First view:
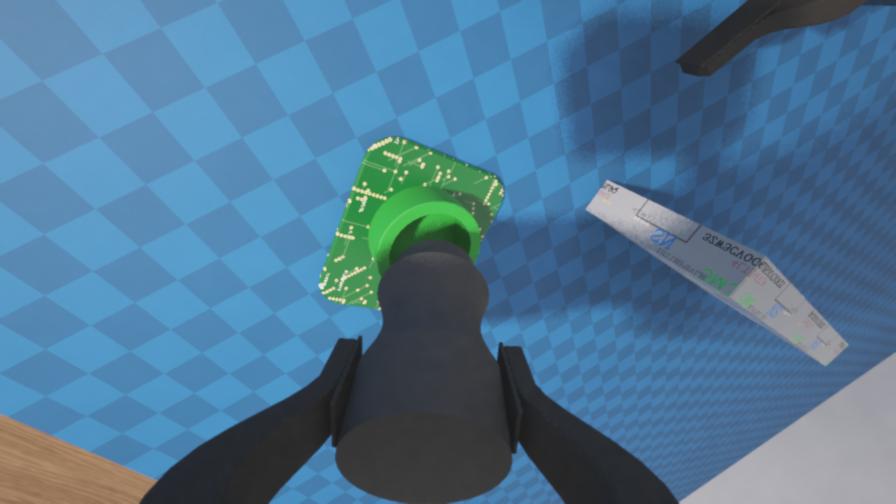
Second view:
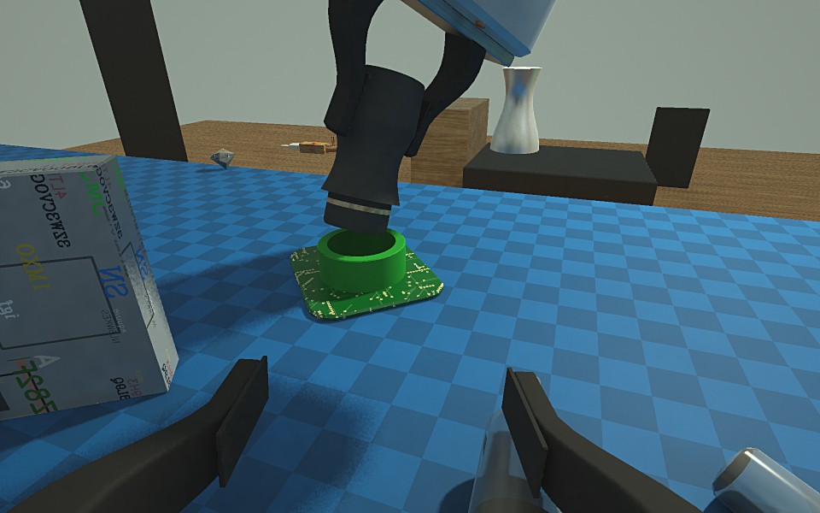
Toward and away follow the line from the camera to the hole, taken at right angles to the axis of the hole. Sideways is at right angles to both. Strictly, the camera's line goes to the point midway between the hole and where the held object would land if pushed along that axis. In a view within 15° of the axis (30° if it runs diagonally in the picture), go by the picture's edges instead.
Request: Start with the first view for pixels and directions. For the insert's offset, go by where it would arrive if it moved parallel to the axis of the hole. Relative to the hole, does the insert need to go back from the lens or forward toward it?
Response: Forward toward the lens, 4.4 mm.
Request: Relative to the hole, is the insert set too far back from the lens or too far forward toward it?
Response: Too far back from the lens, 4.4 mm.
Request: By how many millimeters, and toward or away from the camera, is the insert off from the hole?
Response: 4.4 mm away from the camera.
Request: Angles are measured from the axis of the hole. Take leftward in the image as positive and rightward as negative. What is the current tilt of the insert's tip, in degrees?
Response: -20.0°
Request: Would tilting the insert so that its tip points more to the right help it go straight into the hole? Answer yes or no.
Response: no
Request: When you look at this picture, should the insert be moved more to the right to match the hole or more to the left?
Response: right
